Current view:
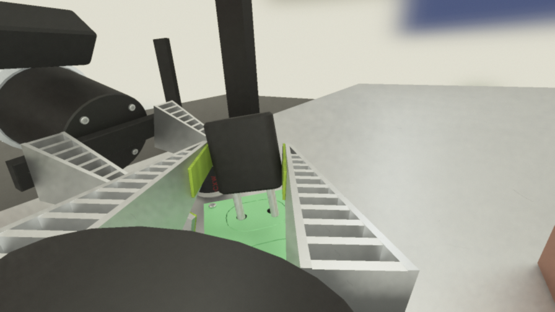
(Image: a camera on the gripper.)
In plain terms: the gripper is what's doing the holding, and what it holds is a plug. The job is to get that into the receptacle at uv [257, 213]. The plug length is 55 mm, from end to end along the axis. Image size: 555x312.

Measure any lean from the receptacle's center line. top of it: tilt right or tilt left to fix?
right
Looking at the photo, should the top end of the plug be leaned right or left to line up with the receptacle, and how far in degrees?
Right, 6°
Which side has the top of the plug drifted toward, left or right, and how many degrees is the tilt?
Left, 6°
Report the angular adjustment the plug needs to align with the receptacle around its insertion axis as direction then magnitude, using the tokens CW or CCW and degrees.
CCW 24
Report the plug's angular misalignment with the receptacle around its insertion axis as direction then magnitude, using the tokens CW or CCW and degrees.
CW 24
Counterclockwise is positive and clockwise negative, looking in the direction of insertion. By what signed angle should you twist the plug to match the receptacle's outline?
+24°
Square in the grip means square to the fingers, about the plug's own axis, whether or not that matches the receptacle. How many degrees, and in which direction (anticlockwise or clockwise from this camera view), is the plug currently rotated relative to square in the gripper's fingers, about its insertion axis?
9°, clockwise
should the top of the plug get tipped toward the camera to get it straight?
yes
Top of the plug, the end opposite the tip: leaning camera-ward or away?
Away
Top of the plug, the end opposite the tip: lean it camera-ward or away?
Camera-ward
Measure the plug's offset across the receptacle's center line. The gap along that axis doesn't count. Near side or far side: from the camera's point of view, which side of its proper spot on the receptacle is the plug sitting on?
Near side
